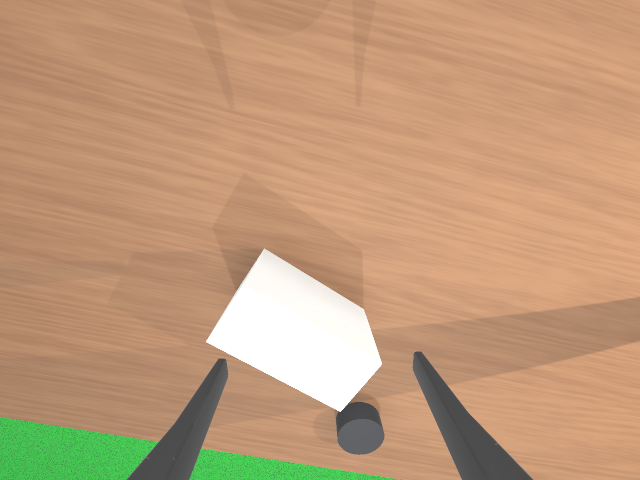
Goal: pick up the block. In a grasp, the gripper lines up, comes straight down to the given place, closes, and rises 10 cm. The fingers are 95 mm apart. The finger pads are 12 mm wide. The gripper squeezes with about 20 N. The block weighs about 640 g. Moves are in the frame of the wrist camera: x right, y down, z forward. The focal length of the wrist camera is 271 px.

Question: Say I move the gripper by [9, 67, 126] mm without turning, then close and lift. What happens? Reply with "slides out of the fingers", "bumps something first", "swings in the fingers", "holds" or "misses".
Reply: slides out of the fingers

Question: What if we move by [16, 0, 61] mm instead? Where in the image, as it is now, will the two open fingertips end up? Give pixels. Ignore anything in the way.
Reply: [277, 328] and [406, 323]

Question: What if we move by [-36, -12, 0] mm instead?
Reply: [155, 344] and [342, 337]

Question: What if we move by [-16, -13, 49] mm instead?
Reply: [228, 314] and [366, 309]

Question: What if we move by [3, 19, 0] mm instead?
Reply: [233, 404] and [419, 397]
